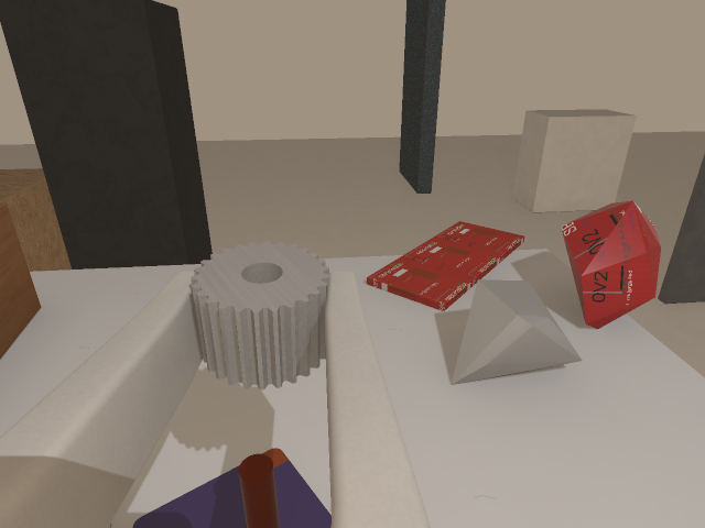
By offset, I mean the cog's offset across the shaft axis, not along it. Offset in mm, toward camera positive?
-6.6 mm
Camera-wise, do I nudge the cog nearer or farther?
nearer
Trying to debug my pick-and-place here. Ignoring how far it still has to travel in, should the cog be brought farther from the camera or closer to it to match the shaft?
Closer
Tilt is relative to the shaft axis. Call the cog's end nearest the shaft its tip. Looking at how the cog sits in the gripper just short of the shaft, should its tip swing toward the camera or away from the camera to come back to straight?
Its tip should swing 5° toward the camera.
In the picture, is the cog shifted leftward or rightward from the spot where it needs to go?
It's shifted rightward.
